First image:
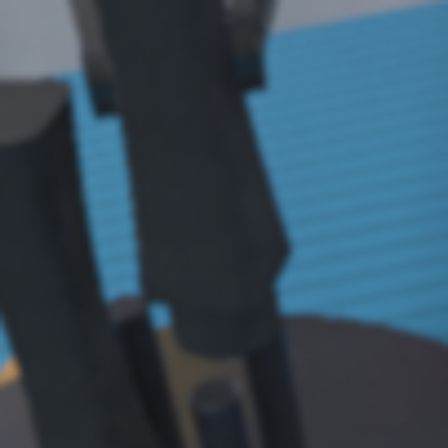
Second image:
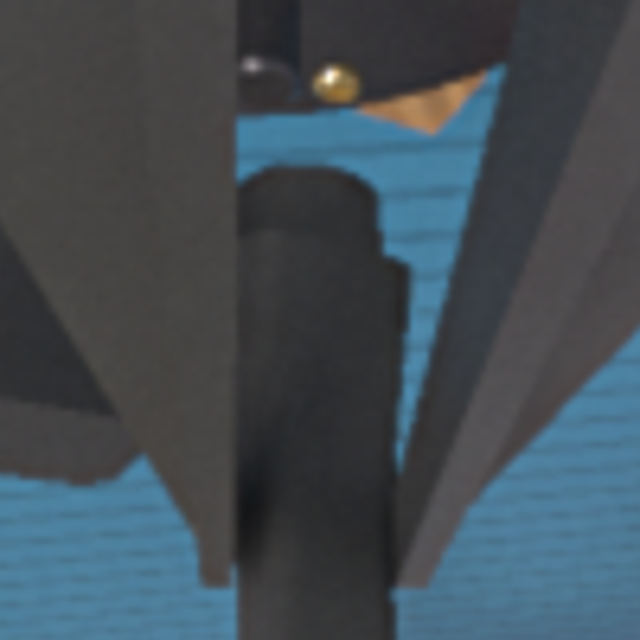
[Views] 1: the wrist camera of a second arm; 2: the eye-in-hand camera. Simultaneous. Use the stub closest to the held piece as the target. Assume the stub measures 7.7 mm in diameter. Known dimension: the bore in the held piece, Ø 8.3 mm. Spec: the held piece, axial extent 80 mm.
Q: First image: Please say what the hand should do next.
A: Move the held piece 4.1 mm to the left and 2.5 mm away from the viewer. Then push it straight on.
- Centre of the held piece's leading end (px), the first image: (228, 326)
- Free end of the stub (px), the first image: (213, 391)
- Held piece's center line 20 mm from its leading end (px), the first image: (201, 200)
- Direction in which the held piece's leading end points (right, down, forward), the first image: [0.15, 0.68, 0.71]
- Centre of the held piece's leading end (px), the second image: (306, 200)
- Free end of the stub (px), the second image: (264, 88)
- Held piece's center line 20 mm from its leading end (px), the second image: (310, 377)
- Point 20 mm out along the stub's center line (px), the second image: (265, 258)
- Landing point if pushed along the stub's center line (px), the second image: (305, 103)
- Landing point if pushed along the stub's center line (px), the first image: (243, 395)
